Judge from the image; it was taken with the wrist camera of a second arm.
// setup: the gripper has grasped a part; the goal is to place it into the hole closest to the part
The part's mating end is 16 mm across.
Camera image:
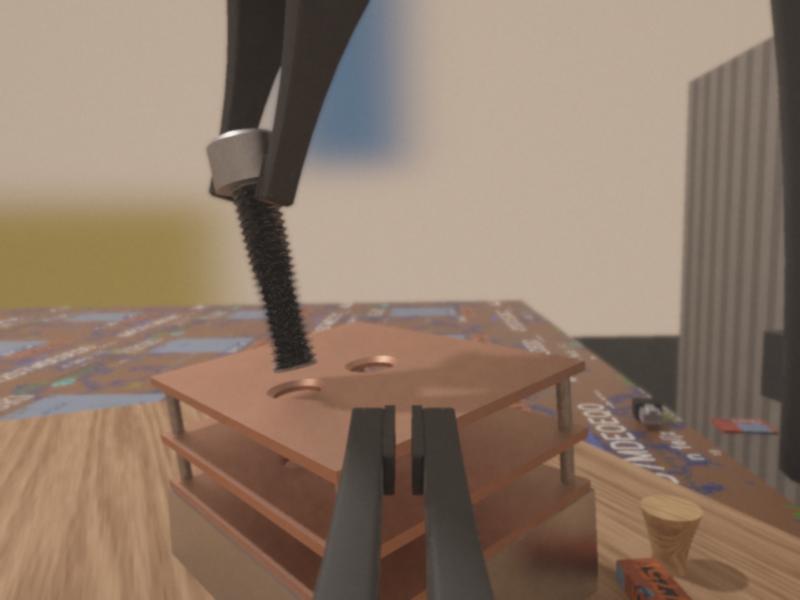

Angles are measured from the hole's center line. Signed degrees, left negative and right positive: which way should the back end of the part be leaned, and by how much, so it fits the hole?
+5°
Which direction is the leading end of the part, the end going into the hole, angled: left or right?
right
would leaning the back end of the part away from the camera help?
no
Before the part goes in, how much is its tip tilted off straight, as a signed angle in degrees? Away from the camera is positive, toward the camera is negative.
-11°
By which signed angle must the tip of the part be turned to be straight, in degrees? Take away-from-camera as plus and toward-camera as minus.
+11°
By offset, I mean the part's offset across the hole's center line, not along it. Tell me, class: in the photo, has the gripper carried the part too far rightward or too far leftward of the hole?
It has carried it too far rightward.
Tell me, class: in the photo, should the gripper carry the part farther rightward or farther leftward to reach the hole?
It should carry it farther leftward.
